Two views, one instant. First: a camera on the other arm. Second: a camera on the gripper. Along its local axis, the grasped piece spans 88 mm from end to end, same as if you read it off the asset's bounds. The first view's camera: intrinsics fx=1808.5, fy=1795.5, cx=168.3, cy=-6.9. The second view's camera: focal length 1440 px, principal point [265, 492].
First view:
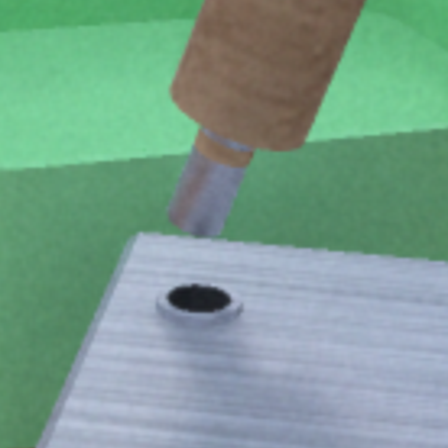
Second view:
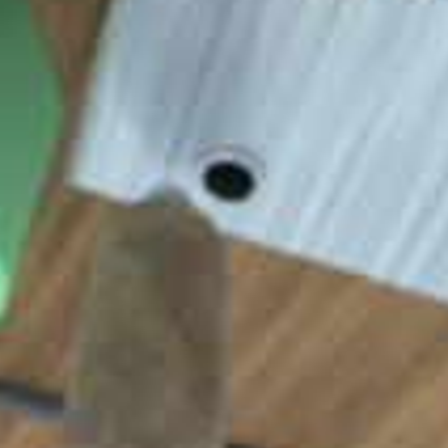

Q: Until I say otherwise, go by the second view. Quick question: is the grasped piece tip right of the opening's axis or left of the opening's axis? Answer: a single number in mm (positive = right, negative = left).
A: -8
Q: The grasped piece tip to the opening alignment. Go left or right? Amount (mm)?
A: 8 mm right
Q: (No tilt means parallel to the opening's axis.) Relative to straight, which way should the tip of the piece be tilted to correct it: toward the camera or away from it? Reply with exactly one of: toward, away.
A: toward
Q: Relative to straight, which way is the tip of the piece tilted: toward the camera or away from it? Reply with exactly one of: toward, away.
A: away
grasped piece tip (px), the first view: [193, 222]
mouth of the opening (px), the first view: [198, 298]
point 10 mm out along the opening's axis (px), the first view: [202, 224]
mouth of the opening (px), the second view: [228, 181]
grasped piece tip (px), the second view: [166, 206]
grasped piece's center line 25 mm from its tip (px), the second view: [157, 290]
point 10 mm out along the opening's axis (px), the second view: [219, 228]
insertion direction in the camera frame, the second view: [0.11, -0.80, 0.59]
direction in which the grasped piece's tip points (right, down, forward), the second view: [-0.01, -0.60, 0.80]
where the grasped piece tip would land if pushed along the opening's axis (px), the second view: [173, 175]
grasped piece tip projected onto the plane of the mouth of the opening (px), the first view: [191, 270]
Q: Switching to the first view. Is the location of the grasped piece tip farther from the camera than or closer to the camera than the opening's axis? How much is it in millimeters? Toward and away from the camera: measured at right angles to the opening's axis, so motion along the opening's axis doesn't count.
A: 8 mm farther
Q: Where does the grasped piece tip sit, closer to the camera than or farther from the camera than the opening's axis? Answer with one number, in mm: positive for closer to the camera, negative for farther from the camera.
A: -8
